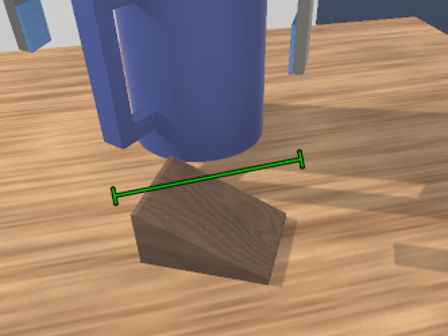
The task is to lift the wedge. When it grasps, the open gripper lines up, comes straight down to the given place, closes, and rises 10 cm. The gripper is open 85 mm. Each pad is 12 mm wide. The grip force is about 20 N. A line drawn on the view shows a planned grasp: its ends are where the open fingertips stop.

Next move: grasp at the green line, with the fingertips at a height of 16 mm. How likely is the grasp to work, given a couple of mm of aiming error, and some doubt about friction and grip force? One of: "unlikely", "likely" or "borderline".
unlikely
